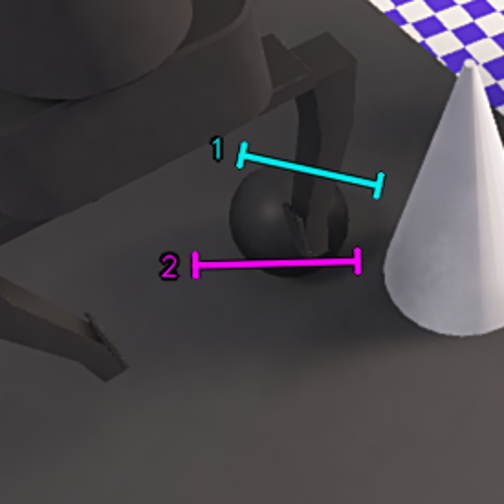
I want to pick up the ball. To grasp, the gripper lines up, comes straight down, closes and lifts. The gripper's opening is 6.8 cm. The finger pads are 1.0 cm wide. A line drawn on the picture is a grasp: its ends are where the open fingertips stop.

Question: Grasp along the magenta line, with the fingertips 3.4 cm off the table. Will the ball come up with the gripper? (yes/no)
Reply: no
